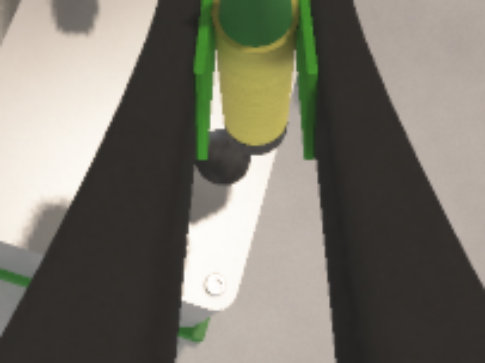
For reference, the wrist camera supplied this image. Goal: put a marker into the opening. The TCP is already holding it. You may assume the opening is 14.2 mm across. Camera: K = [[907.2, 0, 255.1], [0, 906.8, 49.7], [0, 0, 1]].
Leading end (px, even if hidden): (255, 126)
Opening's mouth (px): (222, 156)
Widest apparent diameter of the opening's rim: 58 px
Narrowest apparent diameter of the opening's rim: 55 px
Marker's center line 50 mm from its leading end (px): (255, 34)
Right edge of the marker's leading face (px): (282, 126)
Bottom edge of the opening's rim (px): (222, 185)
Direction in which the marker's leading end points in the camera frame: [0.00, 0.37, 0.93]
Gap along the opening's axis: 32 mm
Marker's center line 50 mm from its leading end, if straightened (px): (332, 32)
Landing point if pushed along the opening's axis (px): (223, 166)
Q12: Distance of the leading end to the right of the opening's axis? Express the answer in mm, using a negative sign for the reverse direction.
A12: 0
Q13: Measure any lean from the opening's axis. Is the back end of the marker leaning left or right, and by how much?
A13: Left, 14.3°
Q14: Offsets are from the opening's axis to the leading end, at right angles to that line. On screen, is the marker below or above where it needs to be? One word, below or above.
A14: below
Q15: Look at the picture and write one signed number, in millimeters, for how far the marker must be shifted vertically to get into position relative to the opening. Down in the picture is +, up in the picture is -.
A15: -2 mm
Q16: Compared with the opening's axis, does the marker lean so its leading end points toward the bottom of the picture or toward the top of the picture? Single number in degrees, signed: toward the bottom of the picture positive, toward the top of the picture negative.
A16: -1.3
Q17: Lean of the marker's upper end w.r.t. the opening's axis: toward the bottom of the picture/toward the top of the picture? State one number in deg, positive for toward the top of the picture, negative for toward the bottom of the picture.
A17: -1.3
